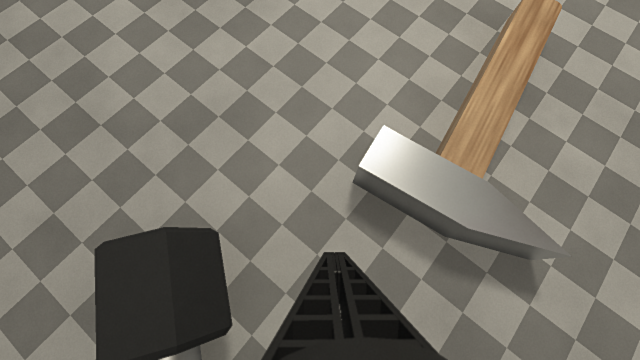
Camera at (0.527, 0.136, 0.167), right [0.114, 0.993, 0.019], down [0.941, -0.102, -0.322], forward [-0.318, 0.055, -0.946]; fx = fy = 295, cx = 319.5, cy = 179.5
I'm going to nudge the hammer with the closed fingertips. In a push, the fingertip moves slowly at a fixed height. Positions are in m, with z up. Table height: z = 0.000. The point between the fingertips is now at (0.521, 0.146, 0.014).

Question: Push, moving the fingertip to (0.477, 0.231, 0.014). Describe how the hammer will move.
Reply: It slides along with almost no turn.

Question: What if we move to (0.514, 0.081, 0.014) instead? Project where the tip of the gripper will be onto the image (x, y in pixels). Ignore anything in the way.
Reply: (200, 266)
